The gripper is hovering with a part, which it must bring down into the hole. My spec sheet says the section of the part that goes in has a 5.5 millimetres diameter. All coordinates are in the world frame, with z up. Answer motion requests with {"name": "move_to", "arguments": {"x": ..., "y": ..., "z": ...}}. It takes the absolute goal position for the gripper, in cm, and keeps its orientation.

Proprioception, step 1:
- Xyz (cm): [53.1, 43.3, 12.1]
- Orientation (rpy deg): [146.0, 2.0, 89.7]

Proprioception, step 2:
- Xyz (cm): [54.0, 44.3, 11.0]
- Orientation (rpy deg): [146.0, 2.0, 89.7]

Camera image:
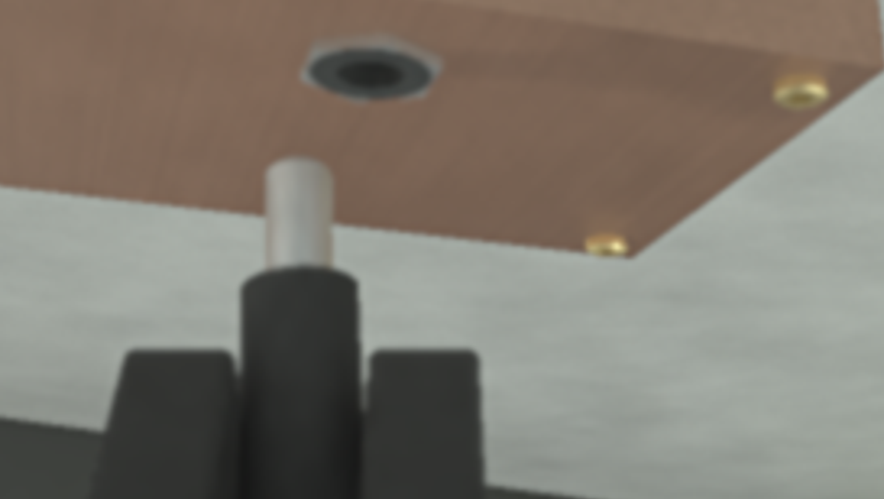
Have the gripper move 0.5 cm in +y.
{"name": "move_to", "arguments": {"x": 54.0, "y": 44.8, "z": 11.0}}
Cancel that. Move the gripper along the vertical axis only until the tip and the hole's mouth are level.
{"name": "move_to", "arguments": {"x": 54.0, "y": 44.3, "z": 10.1}}
